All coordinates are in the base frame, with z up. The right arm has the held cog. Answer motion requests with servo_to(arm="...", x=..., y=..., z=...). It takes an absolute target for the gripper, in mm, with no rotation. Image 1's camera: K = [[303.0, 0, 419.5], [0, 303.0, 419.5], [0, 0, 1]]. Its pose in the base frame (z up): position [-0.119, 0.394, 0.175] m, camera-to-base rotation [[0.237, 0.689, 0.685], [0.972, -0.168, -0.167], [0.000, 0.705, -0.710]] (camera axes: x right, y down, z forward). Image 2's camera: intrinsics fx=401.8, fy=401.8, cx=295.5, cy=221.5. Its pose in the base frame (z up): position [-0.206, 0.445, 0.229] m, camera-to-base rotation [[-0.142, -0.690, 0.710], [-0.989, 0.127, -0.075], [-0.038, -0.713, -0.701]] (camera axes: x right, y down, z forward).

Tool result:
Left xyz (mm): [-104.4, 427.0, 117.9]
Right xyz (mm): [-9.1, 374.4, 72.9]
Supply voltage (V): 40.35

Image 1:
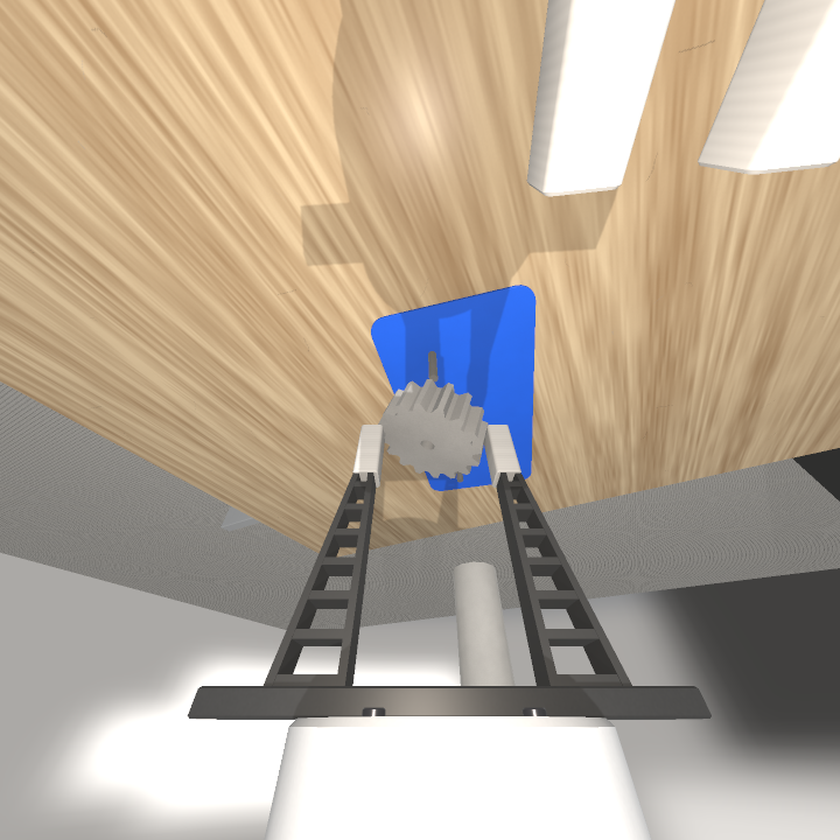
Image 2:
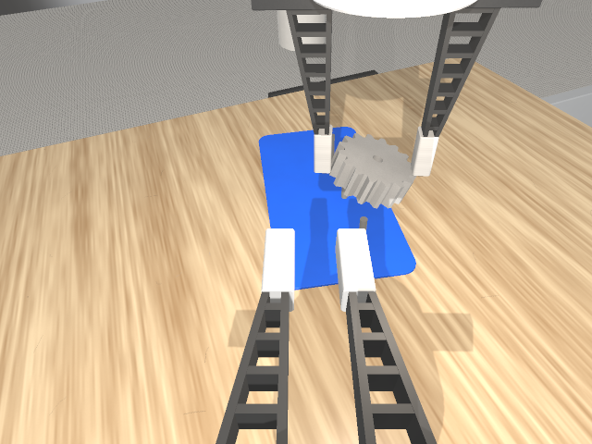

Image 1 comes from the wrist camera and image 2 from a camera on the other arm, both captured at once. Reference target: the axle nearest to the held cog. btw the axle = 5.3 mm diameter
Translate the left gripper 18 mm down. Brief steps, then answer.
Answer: Now at [-104.4, 427.0, 117.9]
Move by [0.0, 0.0, -18.0]
x: -104.4 + 0.0 = -104.4
y: 427.0 + 0.0 = 427.0
z: 117.9 - 18.0 = 99.9
Answer: servo_to(arm="left", x=-104.4, y=427.0, z=99.9)
